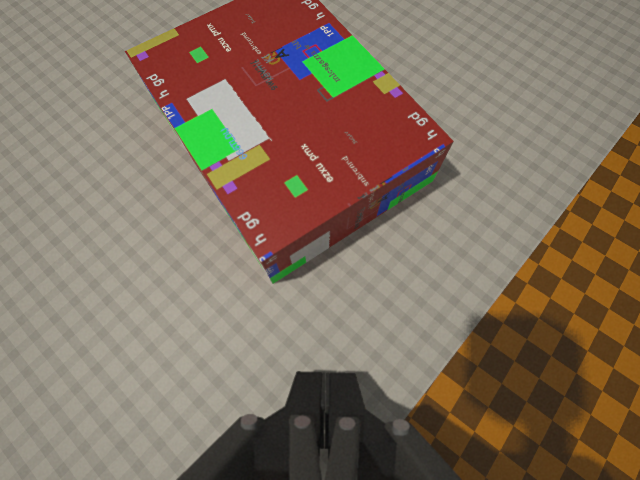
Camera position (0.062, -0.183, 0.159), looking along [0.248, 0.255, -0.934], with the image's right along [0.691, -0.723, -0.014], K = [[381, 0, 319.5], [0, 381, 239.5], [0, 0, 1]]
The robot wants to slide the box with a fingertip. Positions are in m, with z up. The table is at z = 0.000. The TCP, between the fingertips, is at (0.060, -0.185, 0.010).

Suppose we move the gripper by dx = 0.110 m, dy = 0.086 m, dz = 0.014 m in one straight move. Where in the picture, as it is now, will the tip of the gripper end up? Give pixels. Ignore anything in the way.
(353, 66)

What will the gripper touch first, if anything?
The box

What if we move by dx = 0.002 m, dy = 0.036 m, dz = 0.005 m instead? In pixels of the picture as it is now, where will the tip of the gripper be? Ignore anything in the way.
(258, 317)
